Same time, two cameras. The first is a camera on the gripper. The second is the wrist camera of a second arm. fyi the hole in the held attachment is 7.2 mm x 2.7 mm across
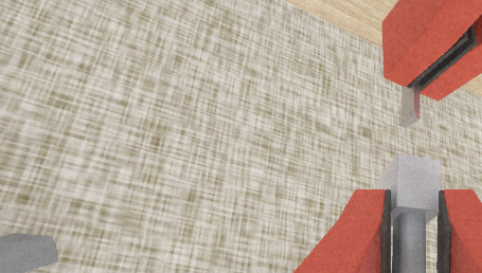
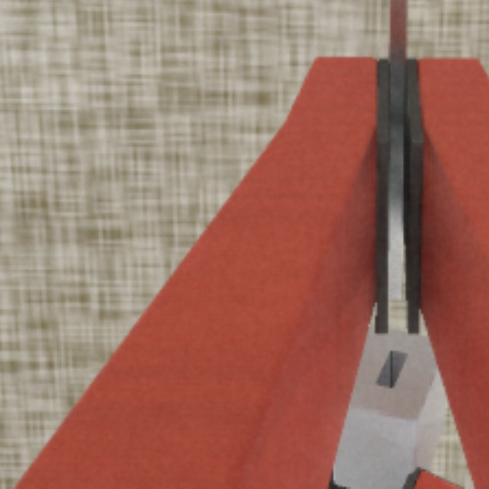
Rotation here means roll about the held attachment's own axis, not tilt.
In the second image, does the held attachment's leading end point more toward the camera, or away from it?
toward
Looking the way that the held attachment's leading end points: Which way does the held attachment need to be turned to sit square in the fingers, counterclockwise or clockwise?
counterclockwise
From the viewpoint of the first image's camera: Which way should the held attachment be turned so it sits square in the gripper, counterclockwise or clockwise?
counterclockwise
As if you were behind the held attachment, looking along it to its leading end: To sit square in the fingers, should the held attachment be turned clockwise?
no
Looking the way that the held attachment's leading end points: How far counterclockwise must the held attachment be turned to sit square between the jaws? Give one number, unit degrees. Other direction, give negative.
19
